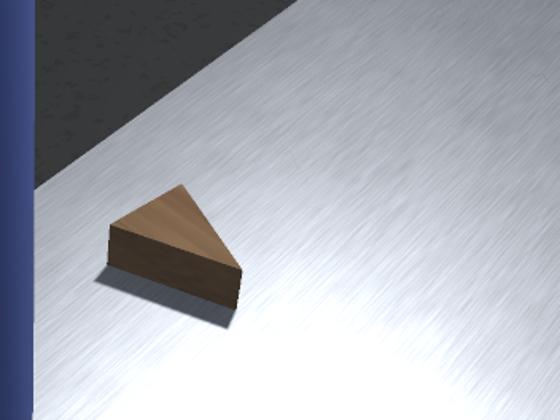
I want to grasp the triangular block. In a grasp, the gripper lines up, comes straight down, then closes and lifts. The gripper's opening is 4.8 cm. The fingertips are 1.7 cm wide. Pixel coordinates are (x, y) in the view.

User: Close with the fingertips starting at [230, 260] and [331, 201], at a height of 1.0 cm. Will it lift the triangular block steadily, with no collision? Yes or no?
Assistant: No
